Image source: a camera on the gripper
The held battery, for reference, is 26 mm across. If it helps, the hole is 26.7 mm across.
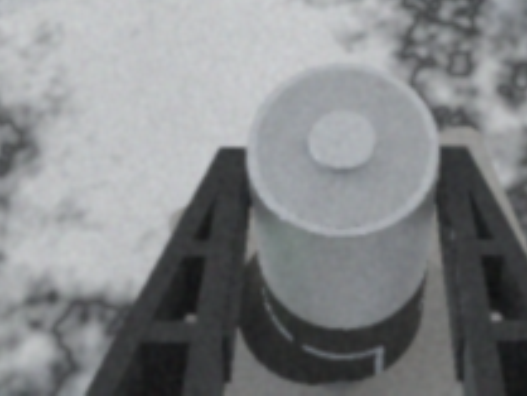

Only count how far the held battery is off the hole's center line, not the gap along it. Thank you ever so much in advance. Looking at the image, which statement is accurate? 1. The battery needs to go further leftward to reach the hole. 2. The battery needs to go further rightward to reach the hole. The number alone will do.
1
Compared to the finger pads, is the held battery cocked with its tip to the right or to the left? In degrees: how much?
0.2° right
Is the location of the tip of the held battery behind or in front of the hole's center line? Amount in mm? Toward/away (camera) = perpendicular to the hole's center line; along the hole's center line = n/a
1 mm in front
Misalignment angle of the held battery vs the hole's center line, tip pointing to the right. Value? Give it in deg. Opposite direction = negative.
-1.2
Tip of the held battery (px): (344, 299)
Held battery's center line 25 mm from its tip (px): (343, 229)
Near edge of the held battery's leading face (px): (351, 382)
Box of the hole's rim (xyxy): [235, 221, 397, 385]
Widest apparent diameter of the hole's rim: 165 px
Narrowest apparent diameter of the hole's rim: 160 px
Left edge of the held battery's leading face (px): (265, 306)
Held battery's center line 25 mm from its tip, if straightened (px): (340, 230)
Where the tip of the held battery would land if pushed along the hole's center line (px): (344, 300)
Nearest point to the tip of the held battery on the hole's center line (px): (316, 298)
